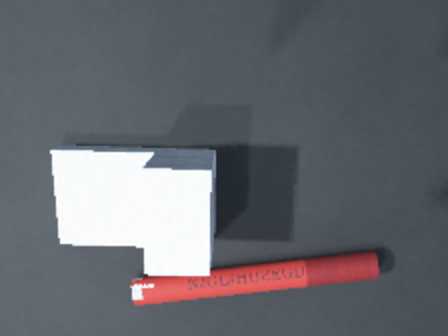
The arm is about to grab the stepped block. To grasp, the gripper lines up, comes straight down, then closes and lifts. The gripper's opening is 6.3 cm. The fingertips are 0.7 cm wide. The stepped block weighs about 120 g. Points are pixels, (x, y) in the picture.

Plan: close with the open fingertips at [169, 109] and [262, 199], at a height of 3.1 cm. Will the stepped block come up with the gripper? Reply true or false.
false
